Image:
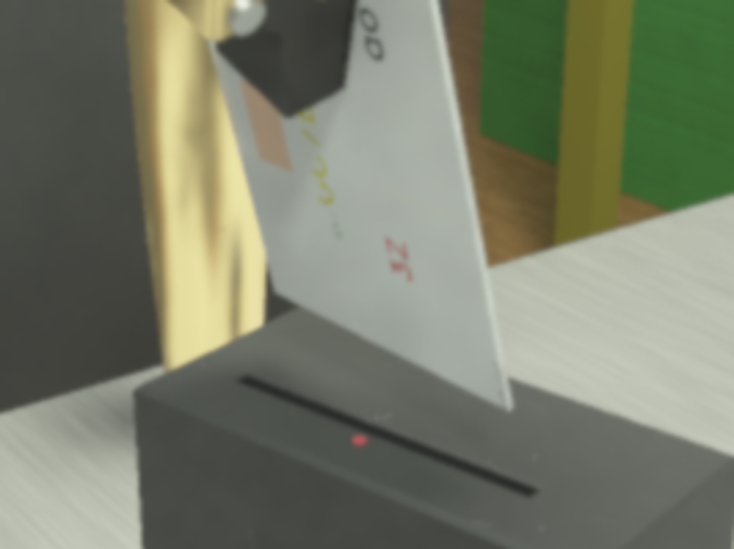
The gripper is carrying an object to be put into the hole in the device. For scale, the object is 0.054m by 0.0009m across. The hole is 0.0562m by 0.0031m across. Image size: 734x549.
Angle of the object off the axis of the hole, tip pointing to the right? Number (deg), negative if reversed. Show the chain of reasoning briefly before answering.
Tip at (384, 346)
30 mm back along its center line: (344, 172)
If it were straight, that would be at (387, 156)
The difference has a component of 42.0 px to the left
At about 7.09 px/mm, that's 42.0 / 7.09 = 5.9 mm
Its top leans asin(5.9 / 30) = 11° that way, so its tip points to the right
=> +11

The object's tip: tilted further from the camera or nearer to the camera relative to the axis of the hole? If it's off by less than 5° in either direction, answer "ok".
Further

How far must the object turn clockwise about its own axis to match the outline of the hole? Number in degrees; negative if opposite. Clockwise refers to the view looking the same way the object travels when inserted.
-12

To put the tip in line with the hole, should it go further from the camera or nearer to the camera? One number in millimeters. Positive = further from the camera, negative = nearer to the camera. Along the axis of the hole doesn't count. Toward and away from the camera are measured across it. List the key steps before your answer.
Tip at (384, 346), hole at (379, 430)
Gap along the axis ≈ 12.9 mm
Pushed straight in, it lands at (383, 422)
Its miss has a component of 7.6 px further from the camera
Scale that way ≈ 3.16 px/mm
Offset = 7.6 / 3.16 = 2.4 mm
=> -2.4

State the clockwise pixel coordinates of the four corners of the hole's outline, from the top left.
(235, 379), (248, 373), (541, 487), (529, 496)

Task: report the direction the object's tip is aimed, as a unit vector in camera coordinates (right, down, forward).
[0.20, 0.83, 0.51]

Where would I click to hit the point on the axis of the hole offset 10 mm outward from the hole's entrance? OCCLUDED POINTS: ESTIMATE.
(379, 371)

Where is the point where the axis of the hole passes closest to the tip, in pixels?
(379, 353)
